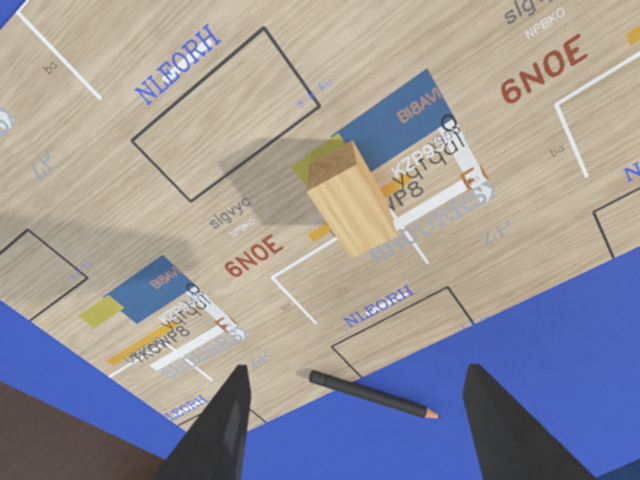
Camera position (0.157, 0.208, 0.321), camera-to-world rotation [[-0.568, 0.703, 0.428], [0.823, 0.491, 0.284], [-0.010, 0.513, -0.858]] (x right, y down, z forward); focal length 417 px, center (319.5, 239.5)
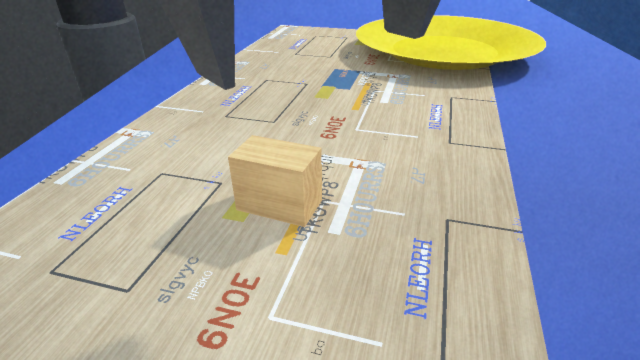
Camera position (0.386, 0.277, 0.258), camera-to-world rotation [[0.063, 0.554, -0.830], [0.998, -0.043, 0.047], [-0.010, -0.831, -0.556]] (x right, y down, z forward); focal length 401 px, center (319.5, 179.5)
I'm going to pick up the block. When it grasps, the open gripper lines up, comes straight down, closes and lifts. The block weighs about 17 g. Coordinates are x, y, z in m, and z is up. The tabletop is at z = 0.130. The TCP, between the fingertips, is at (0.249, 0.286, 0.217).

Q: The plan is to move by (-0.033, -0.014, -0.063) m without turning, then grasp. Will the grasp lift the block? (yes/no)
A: yes

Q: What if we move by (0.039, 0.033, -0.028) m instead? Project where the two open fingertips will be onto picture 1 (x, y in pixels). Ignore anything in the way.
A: (276, 405) and (438, 404)

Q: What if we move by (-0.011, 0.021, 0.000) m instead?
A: (313, 385) and (527, 385)

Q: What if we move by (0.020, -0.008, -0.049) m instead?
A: (230, 313) and (393, 312)

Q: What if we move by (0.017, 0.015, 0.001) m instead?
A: (259, 422) and (461, 422)

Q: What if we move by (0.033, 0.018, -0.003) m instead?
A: (249, 436) and (438, 435)

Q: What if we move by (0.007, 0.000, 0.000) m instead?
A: (240, 389) and (452, 388)

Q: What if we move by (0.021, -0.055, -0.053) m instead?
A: (139, 264) and (309, 262)
